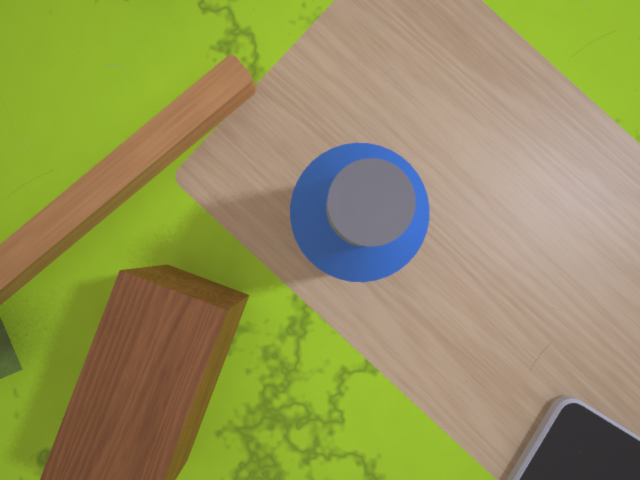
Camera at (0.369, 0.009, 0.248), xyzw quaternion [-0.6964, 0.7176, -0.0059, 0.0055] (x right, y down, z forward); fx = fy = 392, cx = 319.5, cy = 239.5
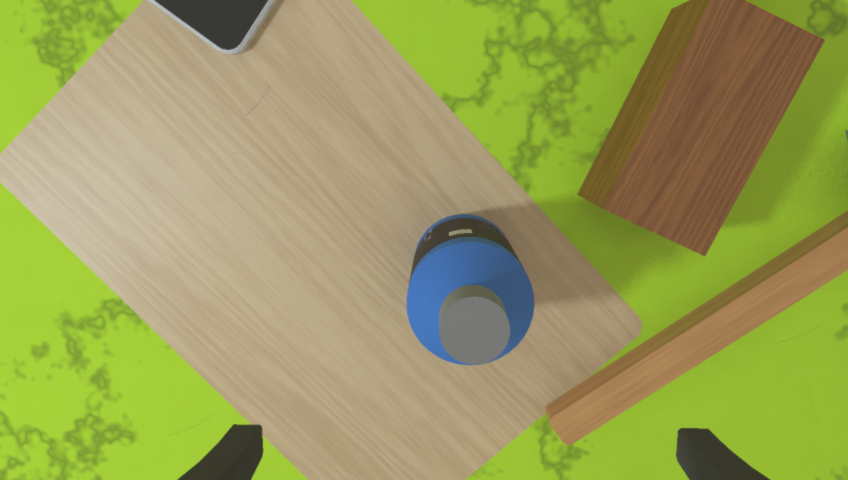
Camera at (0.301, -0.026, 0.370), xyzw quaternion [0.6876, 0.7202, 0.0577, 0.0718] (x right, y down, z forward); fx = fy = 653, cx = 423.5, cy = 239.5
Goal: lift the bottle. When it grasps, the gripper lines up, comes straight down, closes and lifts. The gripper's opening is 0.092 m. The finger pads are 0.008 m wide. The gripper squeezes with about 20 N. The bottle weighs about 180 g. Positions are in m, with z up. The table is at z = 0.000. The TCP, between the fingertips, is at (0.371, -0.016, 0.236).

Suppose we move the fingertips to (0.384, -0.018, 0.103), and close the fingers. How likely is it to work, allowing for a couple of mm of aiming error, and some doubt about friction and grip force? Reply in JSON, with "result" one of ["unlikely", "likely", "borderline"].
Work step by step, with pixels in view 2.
Open fingertips: (341, 317) and (557, 318)
Their height above the table: 0.103 m
Way in: clear.
The fingers overlap it by 0.020 m from their tips.
Width at the pads: 0.029 m
Once gripped, the pads press on it head-on.
Weight: about 180 g
Center of mass: (467, 285), 0.001 m horizontally from the middle of where it's gripped
The pads can hold that.
Answer: {"result": "likely"}

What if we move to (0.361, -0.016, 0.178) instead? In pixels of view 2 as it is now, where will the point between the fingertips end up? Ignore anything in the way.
(462, 318)

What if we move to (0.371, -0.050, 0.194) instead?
(343, 364)
